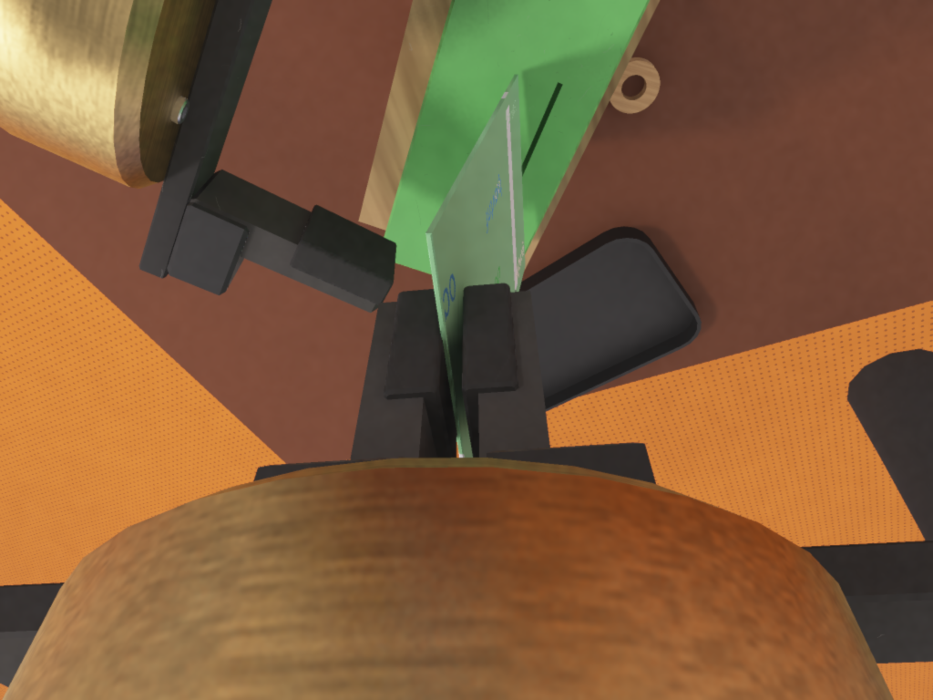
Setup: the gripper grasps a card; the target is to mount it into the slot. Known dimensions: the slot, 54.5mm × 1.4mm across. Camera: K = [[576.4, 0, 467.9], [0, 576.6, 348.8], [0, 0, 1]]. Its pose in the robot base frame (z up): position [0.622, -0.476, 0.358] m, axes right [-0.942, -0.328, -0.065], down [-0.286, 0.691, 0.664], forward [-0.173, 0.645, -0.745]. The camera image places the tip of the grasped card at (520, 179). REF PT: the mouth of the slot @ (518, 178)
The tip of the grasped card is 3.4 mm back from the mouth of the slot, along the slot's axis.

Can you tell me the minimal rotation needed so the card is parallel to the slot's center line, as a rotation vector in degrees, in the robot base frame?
[0, -8, 0]
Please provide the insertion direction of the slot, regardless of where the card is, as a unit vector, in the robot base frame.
[0.00, 0.00, -1.00]
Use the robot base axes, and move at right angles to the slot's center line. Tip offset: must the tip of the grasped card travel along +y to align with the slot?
Yes
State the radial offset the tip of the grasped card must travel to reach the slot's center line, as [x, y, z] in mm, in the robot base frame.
[0.0, 1.4, 0.0]
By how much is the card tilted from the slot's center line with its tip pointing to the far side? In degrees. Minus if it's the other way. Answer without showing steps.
+3
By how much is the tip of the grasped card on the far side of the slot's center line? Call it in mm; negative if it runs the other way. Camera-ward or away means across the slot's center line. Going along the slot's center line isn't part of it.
-1.3
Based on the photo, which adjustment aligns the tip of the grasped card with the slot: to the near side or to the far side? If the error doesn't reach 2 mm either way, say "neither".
neither
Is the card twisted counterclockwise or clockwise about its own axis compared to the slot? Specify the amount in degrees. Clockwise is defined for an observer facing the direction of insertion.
25° counterclockwise
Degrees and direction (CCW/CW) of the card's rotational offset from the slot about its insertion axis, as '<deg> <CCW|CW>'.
25 CCW
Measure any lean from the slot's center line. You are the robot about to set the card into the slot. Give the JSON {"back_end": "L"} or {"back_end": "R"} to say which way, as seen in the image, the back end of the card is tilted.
{"back_end": "L"}
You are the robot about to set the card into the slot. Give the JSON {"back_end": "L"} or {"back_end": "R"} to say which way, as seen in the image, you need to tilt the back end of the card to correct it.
{"back_end": "R"}
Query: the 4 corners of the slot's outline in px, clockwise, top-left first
(556, 85), (561, 87), (488, 254), (484, 252)
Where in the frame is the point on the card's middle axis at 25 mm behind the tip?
(507, 219)
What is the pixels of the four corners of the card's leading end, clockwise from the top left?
(514, 80), (518, 80), (525, 261), (522, 261)
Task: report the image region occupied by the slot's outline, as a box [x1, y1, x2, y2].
[484, 85, 561, 254]
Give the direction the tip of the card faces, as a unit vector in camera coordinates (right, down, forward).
[0.20, -0.61, 0.76]
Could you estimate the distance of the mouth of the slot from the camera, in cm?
17.0 cm
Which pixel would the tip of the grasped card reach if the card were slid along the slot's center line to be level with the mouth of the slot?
(520, 174)
